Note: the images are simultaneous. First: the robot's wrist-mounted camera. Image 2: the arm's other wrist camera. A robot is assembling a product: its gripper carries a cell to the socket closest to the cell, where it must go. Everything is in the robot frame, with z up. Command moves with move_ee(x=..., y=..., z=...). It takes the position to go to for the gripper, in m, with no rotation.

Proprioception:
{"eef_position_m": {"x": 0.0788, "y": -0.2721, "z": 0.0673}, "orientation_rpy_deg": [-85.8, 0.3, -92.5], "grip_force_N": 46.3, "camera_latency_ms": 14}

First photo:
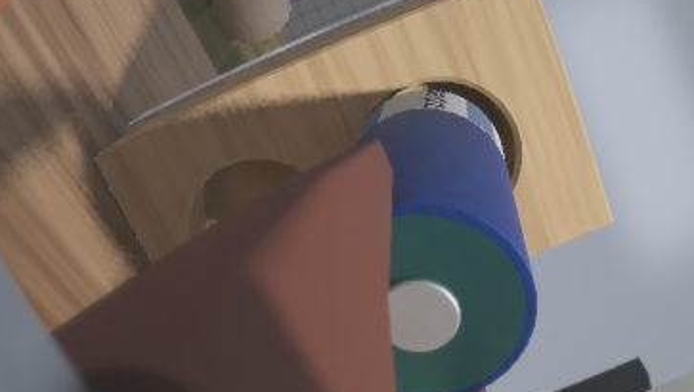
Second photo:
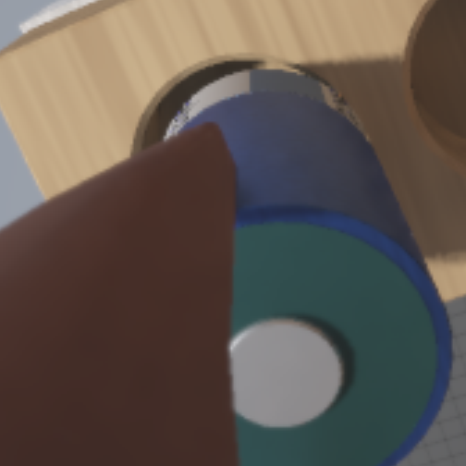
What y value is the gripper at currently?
-0.2721

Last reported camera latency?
14 ms
